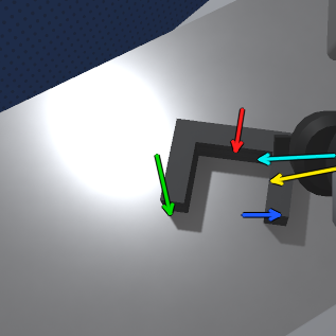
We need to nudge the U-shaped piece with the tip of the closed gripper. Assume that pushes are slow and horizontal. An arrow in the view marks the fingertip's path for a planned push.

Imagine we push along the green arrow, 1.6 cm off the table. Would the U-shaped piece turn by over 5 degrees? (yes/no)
yes

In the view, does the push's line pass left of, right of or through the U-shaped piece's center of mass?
Left of it

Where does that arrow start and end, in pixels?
From (156, 155) to (170, 213)
